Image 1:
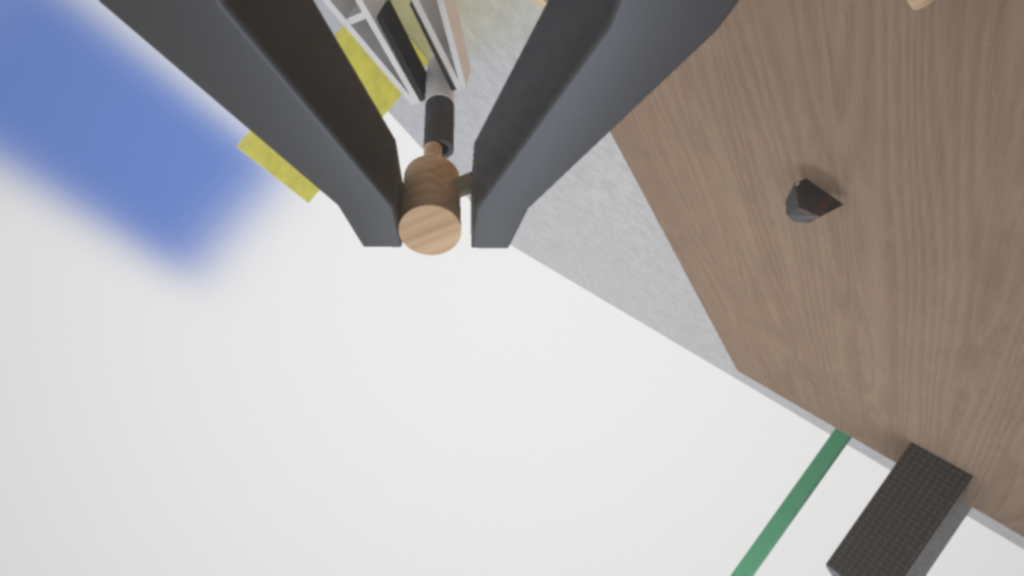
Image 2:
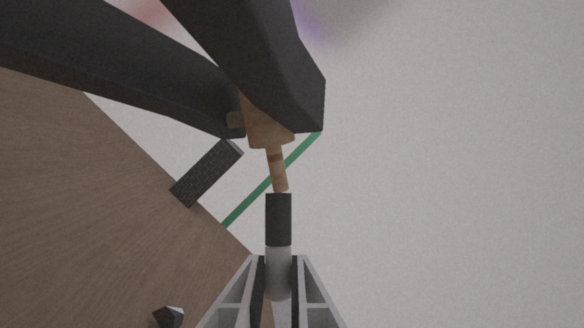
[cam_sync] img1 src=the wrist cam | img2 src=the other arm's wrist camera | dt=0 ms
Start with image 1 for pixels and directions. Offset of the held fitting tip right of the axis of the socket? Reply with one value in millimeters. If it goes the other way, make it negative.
-1.6

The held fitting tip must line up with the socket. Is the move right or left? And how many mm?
right, 1.6 mm

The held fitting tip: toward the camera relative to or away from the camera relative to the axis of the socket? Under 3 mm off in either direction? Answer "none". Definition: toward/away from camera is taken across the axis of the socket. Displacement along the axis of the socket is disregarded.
none

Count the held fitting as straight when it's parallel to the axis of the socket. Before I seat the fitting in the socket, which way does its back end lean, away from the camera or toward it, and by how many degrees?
Toward the camera, by 20 degrees.
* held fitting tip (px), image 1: (432, 149)
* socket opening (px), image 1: (438, 149)
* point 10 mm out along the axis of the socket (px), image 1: (437, 177)
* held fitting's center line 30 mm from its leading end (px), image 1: (430, 211)
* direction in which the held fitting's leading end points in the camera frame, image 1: [-0.08, -0.68, 0.73]
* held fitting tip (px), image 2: (281, 190)
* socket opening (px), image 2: (278, 193)
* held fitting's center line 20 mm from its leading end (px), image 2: (269, 129)
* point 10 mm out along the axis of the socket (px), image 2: (278, 162)
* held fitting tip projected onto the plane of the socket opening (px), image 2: (281, 193)
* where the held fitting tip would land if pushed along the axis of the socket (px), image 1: (432, 146)
